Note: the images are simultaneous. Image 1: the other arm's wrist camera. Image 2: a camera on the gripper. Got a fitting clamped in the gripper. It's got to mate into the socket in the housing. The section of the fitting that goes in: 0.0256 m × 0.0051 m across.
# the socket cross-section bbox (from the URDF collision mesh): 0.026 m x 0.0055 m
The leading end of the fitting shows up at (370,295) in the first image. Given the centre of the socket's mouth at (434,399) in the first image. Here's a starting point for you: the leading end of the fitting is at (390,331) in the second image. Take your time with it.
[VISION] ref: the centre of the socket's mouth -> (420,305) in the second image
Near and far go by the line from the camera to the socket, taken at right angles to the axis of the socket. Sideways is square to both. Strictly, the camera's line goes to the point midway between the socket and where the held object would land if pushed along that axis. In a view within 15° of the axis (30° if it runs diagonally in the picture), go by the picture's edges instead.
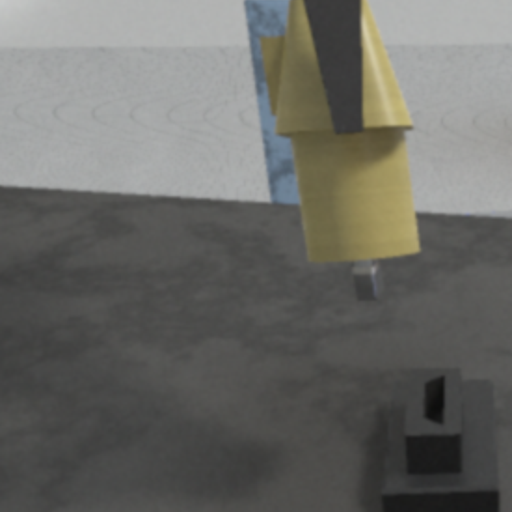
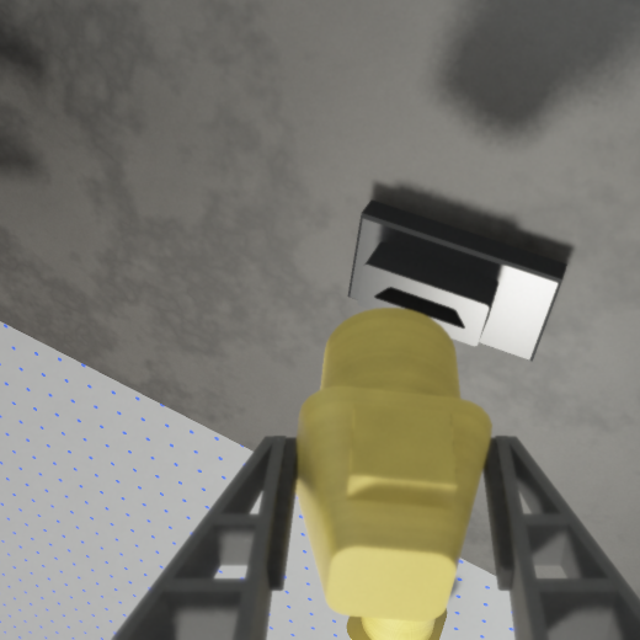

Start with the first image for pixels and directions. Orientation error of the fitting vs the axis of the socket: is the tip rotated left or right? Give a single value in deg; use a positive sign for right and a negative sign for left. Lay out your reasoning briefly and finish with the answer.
Tip at (370,295)
30 mm back along its center line: (353,171)
If it were straight, that would be at (360,178)
The difference has a component of 8.0 px left
At about 4.33 px/mm, that's 8.0 / 4.33 = 1.8 mm
Its tail end leans asin(1.8 / 30) = 3° that way, so its tip points right
Answer: 3
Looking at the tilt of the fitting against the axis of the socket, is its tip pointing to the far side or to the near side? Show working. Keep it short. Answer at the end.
If it were straight, the fitting would be seen about 65° from end-on
It's seen about 84° from end-on
Its tail end leans 84 - 65 = 19° to the far side, so its tip points to the near side
Answer: near side
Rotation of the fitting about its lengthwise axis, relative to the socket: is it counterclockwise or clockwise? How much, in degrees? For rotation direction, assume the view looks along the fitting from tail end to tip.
2 deg counterclockwise
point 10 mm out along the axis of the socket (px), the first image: (432,366)
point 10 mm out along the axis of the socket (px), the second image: (409,327)
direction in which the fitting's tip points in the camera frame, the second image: [0.00, -0.57, 0.83]
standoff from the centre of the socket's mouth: 30.6 mm
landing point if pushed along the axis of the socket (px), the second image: (429,262)
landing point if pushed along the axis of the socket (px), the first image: (379,401)
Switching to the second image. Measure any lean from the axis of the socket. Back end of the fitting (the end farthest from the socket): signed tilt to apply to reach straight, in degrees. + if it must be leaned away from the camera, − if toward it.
9°
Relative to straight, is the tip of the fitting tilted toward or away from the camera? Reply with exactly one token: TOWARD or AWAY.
AWAY
